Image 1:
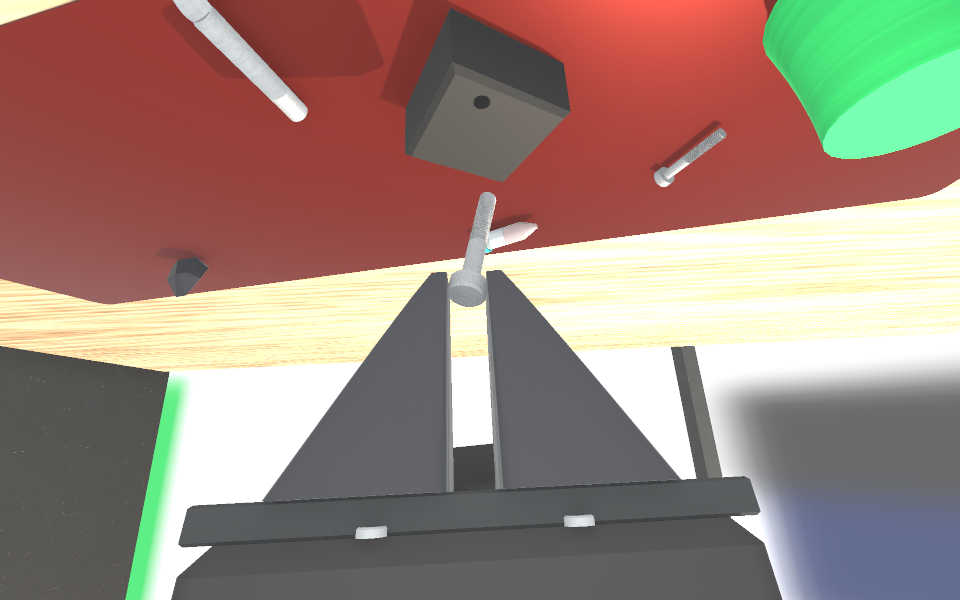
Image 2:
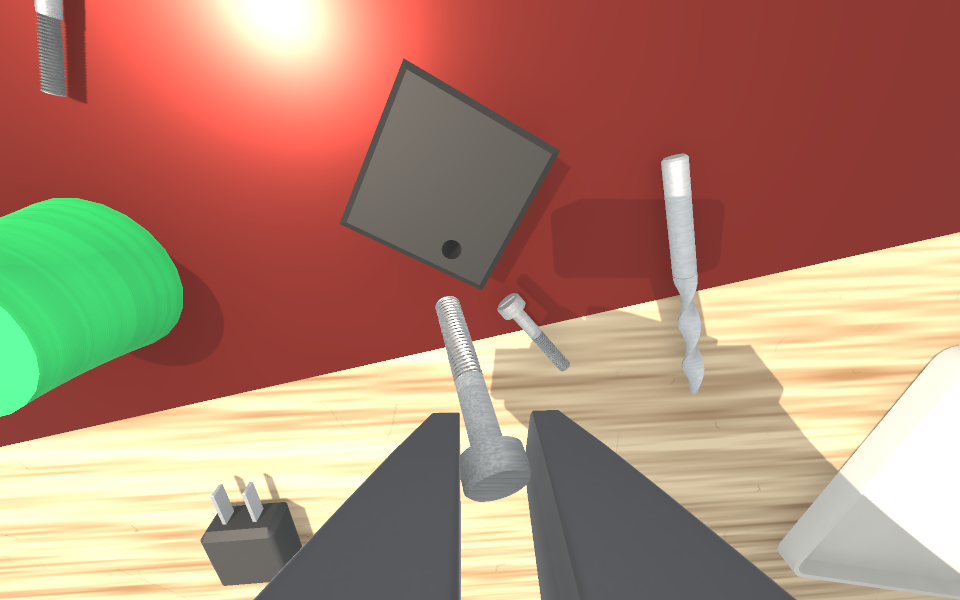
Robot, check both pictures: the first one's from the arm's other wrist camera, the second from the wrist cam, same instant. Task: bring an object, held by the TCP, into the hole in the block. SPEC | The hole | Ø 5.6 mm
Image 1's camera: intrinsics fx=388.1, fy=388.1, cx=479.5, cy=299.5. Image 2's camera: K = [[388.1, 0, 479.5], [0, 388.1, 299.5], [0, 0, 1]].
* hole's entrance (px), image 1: [481, 102]
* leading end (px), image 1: [488, 198]
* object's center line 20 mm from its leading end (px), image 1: [476, 247]
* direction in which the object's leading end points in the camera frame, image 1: [0.16, -0.80, 0.58]
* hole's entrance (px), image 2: [451, 249]
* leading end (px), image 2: [447, 304]
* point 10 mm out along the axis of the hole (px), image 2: [450, 260]
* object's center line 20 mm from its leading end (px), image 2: [470, 386]
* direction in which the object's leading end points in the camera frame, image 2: [-0.25, -0.65, 0.72]
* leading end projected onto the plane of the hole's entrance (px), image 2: [451, 253]
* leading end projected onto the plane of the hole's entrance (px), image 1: [482, 100]
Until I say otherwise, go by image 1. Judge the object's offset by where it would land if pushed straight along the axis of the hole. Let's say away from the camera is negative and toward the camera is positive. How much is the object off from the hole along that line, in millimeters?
+1 mm
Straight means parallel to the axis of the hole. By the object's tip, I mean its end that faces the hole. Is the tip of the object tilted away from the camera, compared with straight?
Yes
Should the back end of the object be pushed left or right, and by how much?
Right, 11°
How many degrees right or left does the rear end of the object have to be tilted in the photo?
11° right.
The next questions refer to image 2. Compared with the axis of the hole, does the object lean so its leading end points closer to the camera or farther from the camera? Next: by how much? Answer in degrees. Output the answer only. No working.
17° closer
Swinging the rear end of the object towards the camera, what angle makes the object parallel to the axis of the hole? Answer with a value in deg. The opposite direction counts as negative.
+17
